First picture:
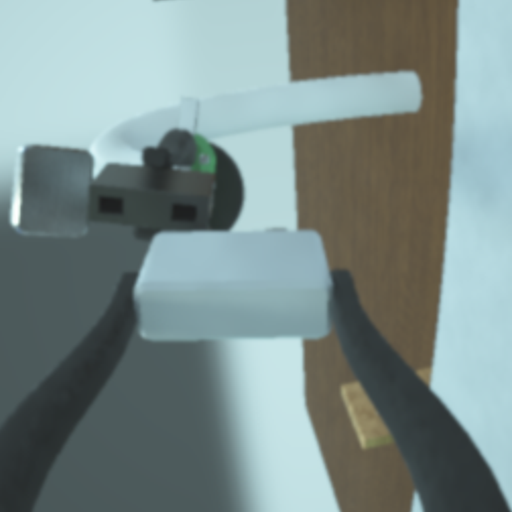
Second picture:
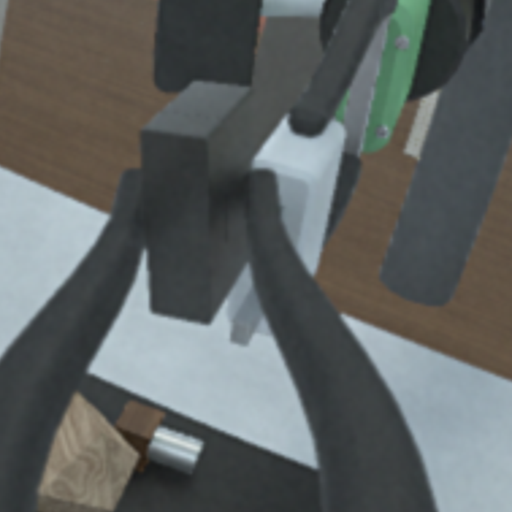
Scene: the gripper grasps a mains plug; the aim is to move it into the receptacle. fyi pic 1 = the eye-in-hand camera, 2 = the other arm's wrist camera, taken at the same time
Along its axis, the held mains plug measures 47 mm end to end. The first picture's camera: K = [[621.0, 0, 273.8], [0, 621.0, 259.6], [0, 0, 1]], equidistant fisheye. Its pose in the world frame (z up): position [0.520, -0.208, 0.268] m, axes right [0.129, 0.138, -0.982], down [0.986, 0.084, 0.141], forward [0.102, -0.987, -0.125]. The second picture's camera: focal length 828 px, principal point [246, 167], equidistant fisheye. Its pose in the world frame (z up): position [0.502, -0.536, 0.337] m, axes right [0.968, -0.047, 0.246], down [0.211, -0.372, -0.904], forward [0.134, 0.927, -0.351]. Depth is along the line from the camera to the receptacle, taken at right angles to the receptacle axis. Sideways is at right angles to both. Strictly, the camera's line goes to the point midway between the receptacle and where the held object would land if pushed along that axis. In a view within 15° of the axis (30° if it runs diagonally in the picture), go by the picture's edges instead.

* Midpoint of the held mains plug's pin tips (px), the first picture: [238, 234]
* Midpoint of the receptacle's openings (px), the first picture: [147, 209]
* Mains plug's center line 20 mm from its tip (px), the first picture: [236, 263]
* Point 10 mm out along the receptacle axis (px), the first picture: [141, 221]
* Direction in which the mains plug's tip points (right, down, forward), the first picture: [-0.03, -0.42, 0.91]
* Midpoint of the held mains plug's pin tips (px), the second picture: [246, 294]
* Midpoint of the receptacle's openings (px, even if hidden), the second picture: [223, 172]
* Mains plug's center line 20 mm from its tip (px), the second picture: [273, 246]
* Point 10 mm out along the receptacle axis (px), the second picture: [240, 152]
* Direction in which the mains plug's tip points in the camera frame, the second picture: [-0.31, 0.41, -0.86]
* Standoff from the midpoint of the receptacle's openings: 0.6 mm
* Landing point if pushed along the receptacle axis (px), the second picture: [245, 295]
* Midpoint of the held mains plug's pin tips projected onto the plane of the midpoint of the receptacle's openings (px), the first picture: [238, 233]

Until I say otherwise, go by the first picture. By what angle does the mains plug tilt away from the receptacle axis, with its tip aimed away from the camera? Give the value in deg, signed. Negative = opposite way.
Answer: 0.0

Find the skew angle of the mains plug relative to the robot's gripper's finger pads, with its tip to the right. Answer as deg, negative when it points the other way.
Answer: 0.0

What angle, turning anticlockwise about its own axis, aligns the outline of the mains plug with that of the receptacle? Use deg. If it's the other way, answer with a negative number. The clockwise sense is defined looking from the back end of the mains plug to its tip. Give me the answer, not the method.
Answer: -7.7

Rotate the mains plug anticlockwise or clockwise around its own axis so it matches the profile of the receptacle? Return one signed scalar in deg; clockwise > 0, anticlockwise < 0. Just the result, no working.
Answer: 7.7

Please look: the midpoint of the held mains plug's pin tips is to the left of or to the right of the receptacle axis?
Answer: Right

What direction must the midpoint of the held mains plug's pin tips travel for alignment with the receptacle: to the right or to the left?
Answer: Left

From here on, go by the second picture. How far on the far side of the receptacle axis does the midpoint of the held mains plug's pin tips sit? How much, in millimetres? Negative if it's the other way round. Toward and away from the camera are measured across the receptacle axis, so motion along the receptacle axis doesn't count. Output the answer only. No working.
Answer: 21.9
